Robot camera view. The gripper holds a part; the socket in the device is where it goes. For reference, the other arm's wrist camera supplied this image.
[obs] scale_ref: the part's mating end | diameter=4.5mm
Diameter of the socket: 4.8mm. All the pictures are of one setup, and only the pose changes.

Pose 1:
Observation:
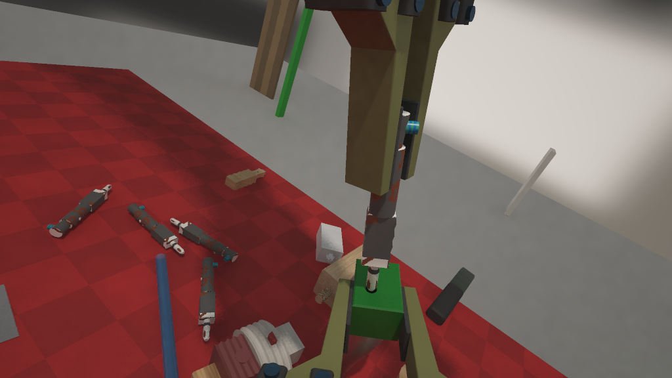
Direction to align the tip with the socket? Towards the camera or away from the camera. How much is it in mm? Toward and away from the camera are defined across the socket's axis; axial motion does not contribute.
0.0 mm
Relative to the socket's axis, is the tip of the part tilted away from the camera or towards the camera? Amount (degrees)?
0 degrees

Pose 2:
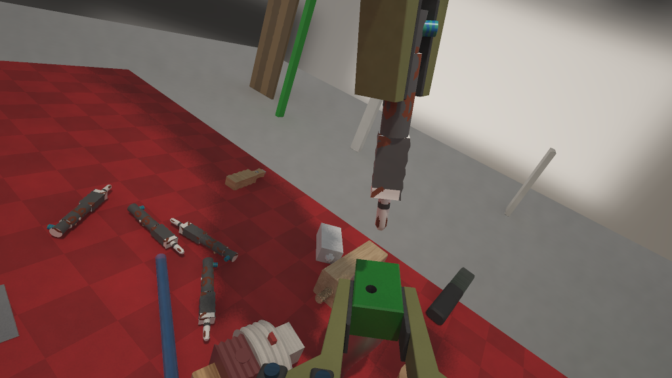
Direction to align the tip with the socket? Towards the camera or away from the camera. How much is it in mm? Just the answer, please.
towards, 2.8 mm
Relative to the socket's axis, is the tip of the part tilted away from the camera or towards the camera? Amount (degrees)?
0 degrees

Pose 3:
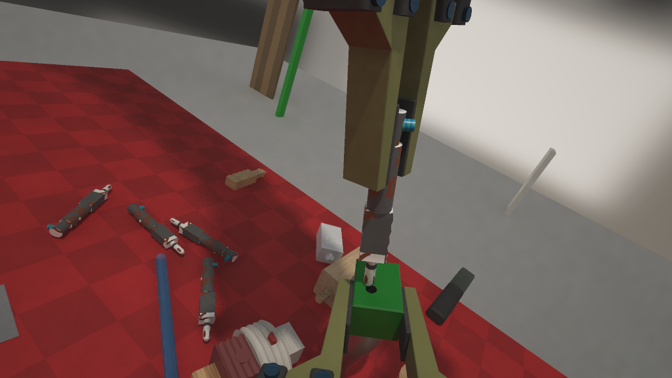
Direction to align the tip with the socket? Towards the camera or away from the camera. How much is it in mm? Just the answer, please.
towards, 2.5 mm
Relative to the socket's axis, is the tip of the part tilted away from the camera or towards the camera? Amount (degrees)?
0 degrees

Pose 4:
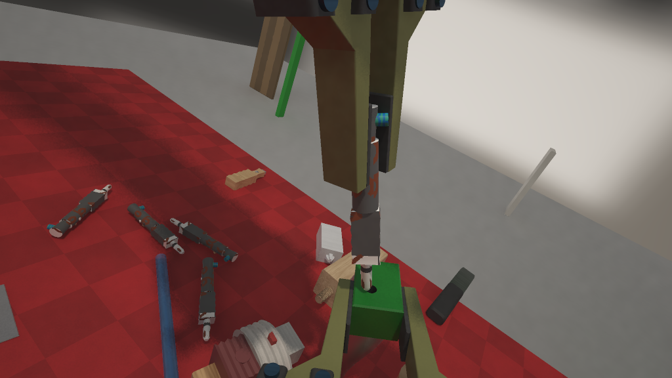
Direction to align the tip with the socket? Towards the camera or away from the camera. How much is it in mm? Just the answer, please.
away, 1.8 mm
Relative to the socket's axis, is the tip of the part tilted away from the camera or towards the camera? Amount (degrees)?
towards, 1 degree

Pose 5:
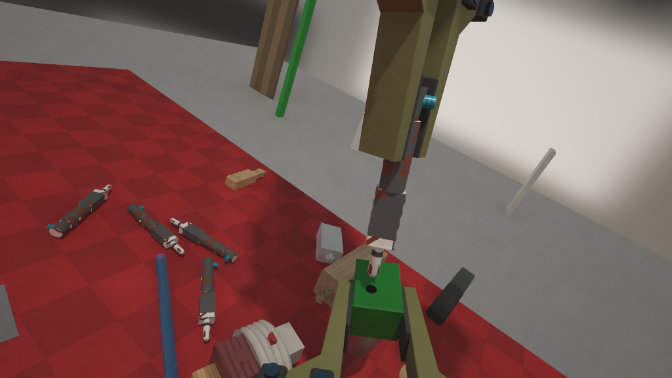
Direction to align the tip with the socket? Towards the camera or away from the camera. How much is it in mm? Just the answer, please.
away, 1.1 mm
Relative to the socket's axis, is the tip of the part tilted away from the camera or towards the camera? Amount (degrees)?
towards, 8 degrees

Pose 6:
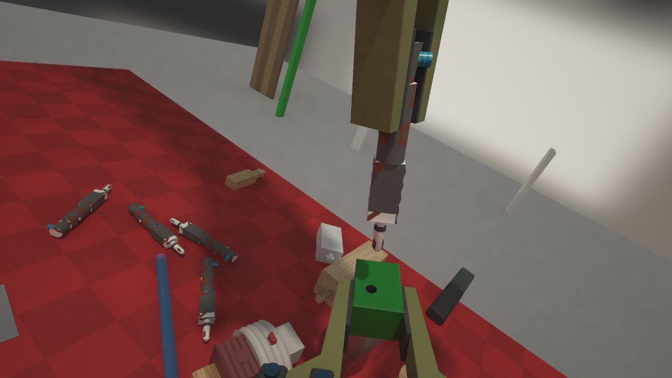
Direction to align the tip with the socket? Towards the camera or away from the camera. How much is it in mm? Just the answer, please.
0.0 mm
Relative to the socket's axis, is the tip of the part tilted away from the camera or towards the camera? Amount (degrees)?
0 degrees

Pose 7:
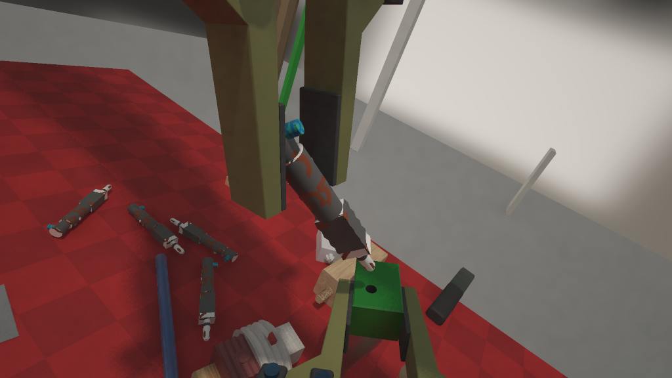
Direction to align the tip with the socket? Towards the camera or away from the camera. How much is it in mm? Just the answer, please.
away, 1.9 mm
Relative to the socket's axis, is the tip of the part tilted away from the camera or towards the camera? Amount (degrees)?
away, 23 degrees

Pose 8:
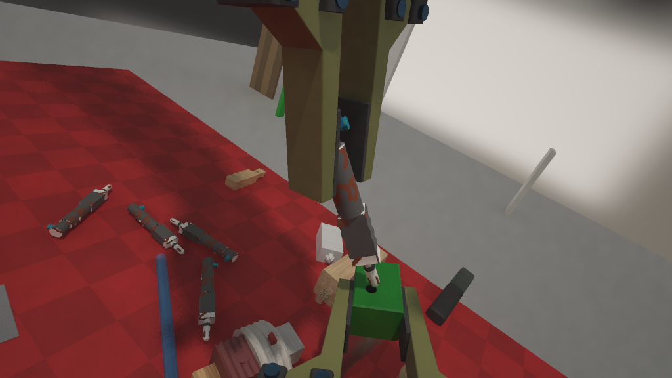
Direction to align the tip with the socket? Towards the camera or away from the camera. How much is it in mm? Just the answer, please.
away, 0.4 mm
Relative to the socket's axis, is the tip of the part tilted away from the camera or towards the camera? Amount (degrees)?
away, 7 degrees
